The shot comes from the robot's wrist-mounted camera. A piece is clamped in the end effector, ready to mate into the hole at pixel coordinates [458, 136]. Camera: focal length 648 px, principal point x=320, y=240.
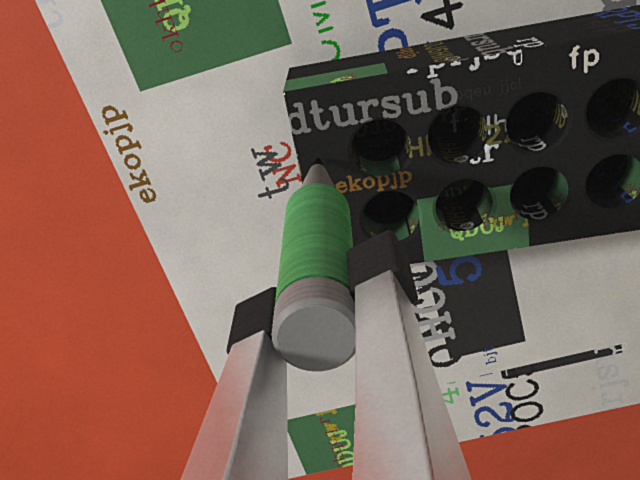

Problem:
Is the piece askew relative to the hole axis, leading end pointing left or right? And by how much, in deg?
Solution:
Left, 1°

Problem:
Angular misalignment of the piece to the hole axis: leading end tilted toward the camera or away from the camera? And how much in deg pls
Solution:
Toward, 1°

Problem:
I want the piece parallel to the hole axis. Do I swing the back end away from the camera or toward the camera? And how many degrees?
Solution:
Toward, 1°

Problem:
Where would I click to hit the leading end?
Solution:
x=317, y=160

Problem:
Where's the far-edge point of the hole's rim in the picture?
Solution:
x=463, y=163

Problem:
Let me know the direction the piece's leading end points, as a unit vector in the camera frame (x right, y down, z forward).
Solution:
[0.00, -0.46, 0.89]

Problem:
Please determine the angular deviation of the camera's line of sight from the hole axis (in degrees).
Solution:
21°

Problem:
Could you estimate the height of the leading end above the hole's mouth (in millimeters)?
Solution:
2 mm

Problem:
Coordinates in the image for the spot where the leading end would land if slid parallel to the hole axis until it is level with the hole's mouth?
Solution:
x=318, y=158

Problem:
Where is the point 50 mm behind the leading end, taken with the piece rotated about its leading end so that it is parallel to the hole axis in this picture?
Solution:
x=314, y=236

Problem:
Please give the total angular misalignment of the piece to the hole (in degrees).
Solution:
1°
